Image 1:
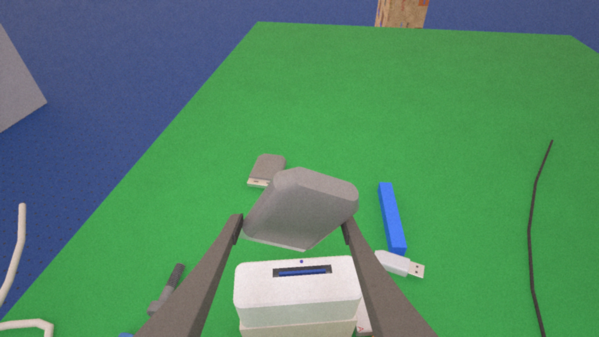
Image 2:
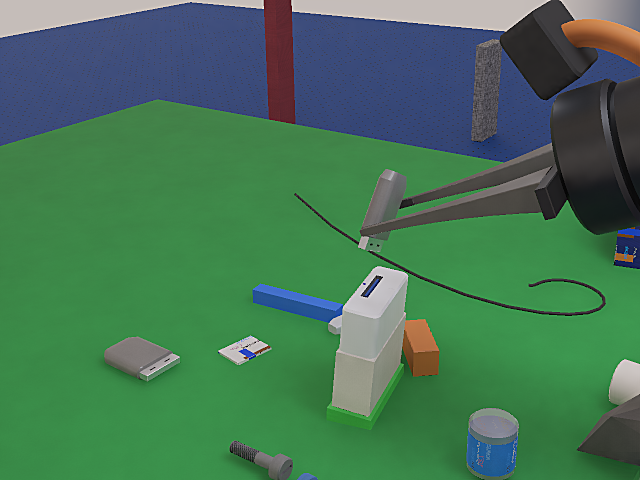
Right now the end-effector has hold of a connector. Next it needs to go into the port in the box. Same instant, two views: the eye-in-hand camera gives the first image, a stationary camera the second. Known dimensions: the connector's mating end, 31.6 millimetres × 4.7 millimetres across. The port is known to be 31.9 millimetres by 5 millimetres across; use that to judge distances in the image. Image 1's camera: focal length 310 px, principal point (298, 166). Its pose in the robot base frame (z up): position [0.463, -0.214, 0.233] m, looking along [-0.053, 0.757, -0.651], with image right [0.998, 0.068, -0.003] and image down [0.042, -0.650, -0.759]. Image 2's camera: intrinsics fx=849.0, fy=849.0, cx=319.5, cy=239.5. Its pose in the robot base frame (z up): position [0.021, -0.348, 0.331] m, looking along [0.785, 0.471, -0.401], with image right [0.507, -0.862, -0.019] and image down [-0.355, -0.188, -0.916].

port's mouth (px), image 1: (302, 270)
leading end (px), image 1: (272, 240)
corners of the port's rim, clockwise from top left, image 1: (272, 268), (331, 264), (332, 273), (272, 277)
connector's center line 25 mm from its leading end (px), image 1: (295, 216)
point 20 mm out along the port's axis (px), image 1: (302, 252)
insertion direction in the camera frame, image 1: [0.00, 0.70, 0.71]
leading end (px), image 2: (369, 249)
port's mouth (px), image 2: (372, 286)
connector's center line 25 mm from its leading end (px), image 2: (382, 211)
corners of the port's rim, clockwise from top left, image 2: (376, 275), (383, 276), (367, 297), (360, 295)
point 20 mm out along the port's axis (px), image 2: (374, 258)
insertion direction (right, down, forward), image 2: [-0.06, 0.90, 0.43]
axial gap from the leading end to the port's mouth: 32 mm
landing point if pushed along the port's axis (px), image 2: (364, 295)
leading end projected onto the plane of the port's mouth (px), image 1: (275, 272)
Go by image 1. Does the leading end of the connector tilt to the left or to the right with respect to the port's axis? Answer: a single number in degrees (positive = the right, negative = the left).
-25
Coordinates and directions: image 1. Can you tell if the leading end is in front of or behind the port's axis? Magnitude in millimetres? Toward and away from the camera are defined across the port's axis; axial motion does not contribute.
0 mm
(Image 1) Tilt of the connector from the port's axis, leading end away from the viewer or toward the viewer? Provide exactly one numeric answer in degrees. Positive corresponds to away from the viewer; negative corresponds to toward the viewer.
7
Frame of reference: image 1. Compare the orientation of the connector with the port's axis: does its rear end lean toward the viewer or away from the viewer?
toward
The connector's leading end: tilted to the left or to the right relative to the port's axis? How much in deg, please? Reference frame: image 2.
14° left
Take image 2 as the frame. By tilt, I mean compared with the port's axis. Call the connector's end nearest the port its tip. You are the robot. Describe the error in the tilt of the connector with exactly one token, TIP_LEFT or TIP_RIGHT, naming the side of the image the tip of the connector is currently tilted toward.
TIP_LEFT
